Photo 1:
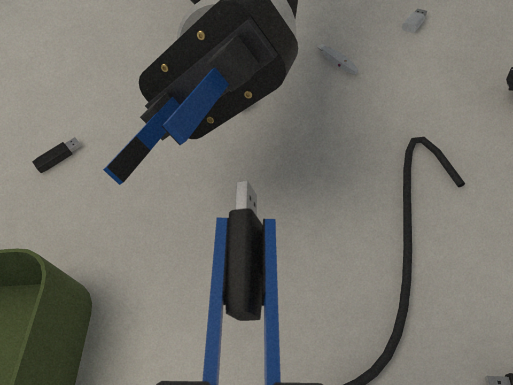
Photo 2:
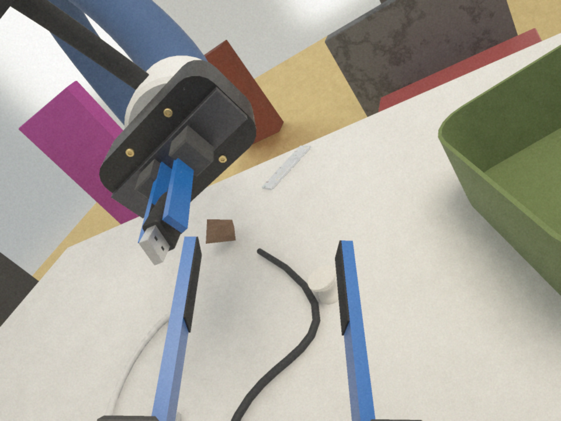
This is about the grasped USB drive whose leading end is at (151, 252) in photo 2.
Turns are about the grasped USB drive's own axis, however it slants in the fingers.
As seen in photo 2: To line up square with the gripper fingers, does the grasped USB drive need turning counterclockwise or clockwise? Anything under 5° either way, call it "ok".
Counterclockwise
